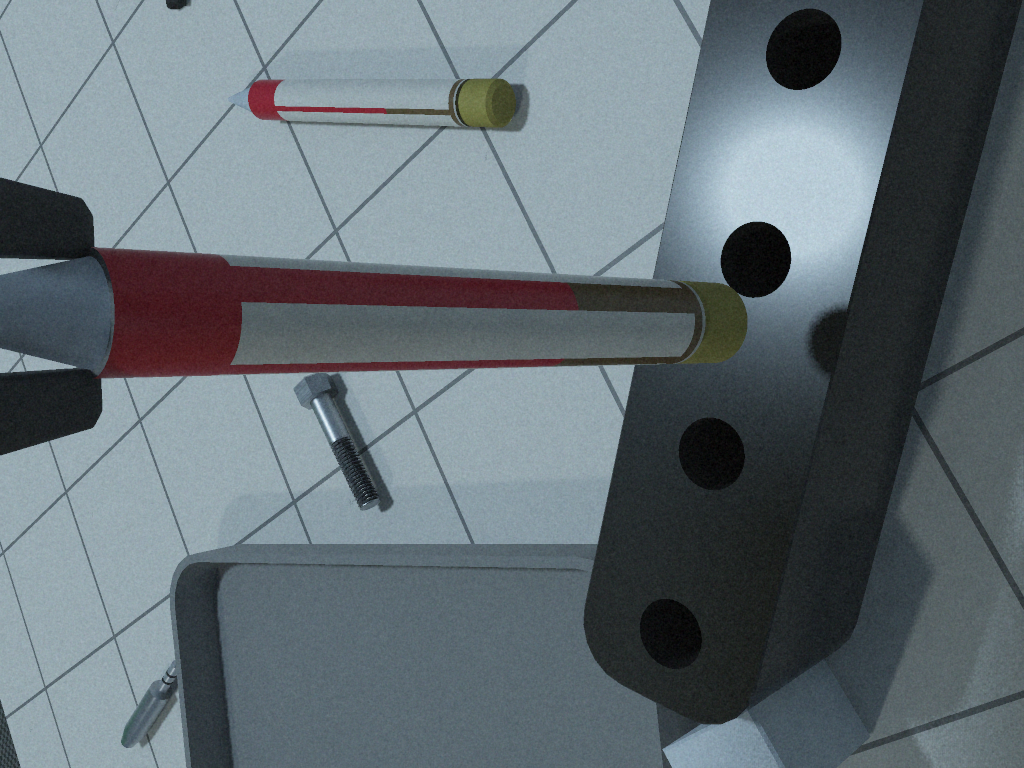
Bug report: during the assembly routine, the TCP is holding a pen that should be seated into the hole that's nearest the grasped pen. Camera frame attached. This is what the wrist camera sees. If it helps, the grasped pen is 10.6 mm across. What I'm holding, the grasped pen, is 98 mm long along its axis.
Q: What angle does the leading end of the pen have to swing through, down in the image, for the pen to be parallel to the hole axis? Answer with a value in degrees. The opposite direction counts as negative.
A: -1

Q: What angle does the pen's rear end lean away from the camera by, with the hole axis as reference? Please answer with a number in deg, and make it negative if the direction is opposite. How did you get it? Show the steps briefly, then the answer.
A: Leading end at (718, 322)
50 mm back along its center line: (418, 318)
If it were straight, that would be at (479, 327)
The difference has a component of 66.1 px away from the camera
At about 7.64 px/mm, that's 66.1 / 7.64 = 8.7 mm
Its rear end leans asin(8.7 / 50) = 10° that way, so its leading end points toward the camera
So: 10

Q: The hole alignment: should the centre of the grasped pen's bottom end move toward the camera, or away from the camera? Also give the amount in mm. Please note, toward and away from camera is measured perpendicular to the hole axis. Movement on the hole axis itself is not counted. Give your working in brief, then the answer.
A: Leading end at (718, 322), hole at (755, 259)
Gap along the axis ≈ 21.0 mm
Pushed straight in, it lands at (783, 321)
Its miss has a component of 32.3 px toward the camera
Scale that way ≈ 6.26 px/mm
Offset = 32.3 / 6.26 = 5.2 mm
So: 5.2 mm away

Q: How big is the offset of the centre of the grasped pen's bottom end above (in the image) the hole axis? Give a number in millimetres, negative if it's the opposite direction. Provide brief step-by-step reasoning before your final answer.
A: Leading end at (718, 322), hole at (755, 259)
Gap along the axis ≈ 21.0 mm
Pushed straight in, it lands at (783, 321)
Its miss has a component of 61.0 px down in the image
Scale that way ≈ 6.71 px/mm
Offset = 61.0 / 6.71 = 9.1 mm
So: -9.1

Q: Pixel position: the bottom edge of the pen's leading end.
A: (716, 355)

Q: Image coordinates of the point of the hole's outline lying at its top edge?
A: (757, 221)

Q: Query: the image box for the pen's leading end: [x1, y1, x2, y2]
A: [693, 290, 745, 354]

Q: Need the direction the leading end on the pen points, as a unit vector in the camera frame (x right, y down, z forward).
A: [0.74, -0.03, 0.67]

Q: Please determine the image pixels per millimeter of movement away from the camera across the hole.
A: 6.2

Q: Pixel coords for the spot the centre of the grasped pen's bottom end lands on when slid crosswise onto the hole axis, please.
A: (688, 253)

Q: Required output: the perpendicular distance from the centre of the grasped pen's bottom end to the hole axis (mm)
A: 10.4
